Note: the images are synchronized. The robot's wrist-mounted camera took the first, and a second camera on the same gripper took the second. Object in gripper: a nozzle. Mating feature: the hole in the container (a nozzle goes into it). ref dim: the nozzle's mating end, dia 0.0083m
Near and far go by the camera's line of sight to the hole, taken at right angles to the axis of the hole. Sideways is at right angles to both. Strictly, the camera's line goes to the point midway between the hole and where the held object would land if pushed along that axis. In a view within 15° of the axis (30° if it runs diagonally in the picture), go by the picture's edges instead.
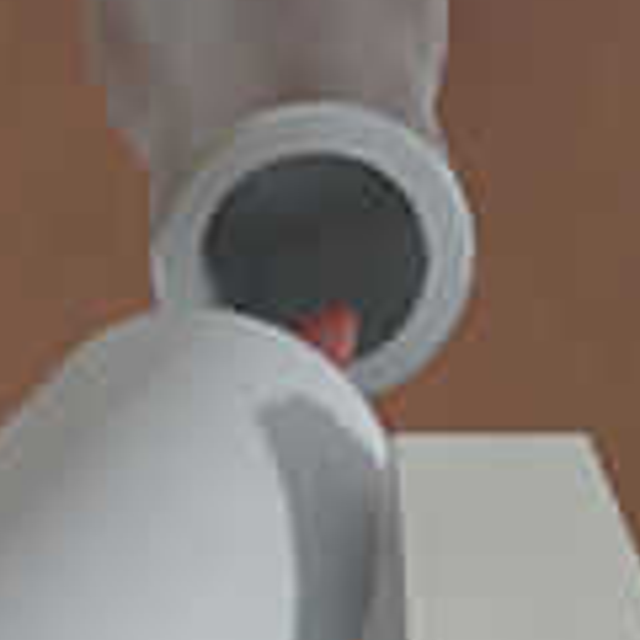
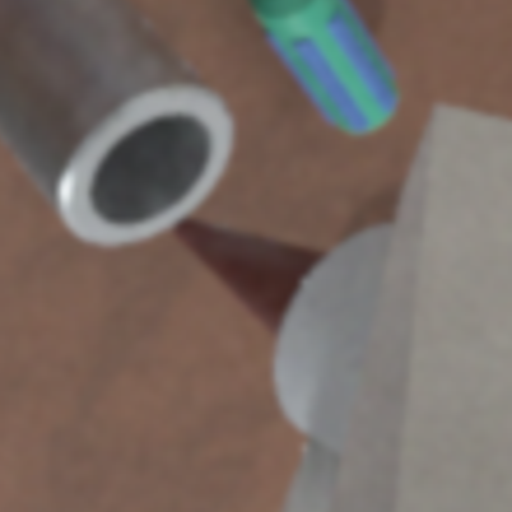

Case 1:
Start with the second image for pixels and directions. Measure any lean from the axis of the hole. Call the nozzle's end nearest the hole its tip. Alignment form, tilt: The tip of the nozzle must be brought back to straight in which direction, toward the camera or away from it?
The tip must be brought back 14° toward the camera.
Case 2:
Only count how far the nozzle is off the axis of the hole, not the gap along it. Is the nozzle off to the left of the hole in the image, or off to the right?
It's off to the left.
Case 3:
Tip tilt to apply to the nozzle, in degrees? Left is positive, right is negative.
-12°
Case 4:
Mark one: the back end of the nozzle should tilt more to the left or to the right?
left
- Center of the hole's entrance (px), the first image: (313, 263)
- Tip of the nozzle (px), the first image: (337, 322)
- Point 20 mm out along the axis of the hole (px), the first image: (347, 439)
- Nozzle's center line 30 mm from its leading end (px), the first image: (116, 619)
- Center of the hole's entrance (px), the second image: (151, 170)
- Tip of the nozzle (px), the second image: (183, 227)
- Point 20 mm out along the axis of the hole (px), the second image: (319, 355)
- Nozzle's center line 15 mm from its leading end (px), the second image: (324, 308)
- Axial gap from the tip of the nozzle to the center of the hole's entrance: 5 mm
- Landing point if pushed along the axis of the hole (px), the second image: (141, 179)
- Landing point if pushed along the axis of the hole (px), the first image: (328, 278)
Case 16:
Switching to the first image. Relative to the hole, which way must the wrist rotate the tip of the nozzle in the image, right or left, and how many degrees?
Left, 18 degrees
